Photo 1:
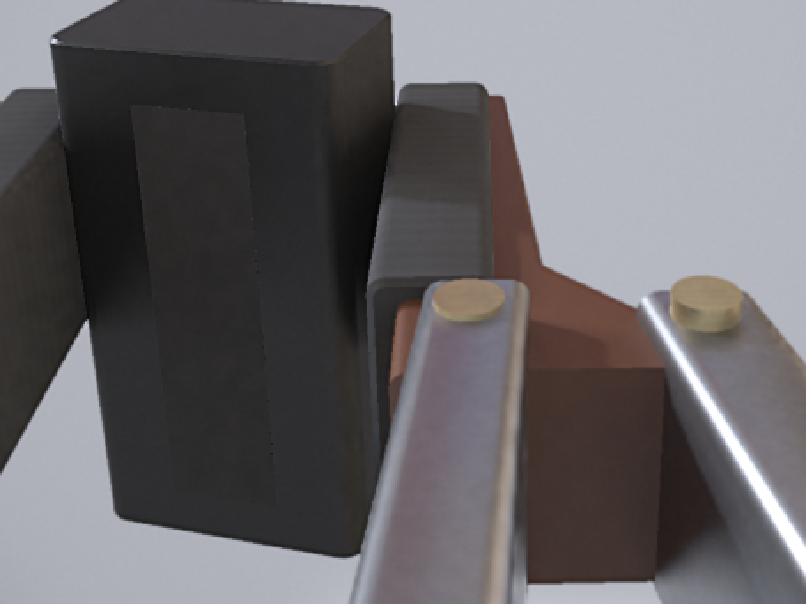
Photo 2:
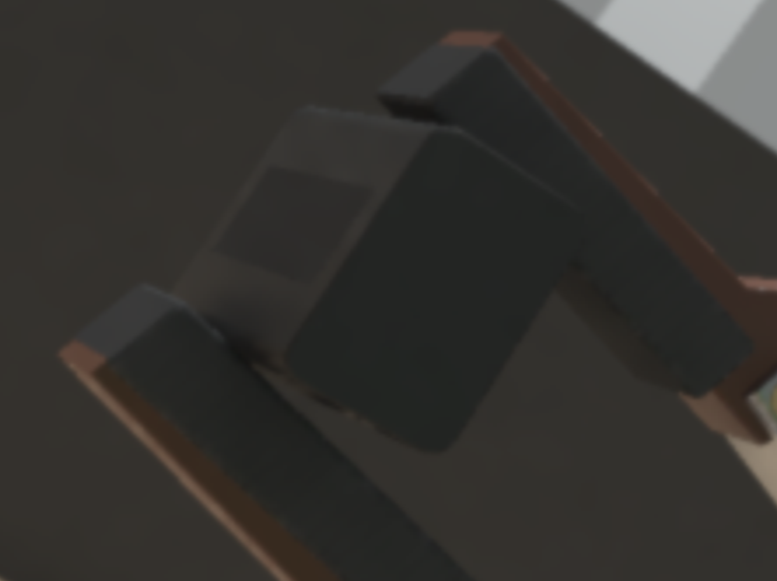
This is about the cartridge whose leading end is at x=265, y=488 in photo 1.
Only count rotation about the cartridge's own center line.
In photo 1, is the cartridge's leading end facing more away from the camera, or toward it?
away
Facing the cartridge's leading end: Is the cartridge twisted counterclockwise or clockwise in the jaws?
counterclockwise
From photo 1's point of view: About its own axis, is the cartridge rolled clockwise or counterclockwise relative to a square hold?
clockwise
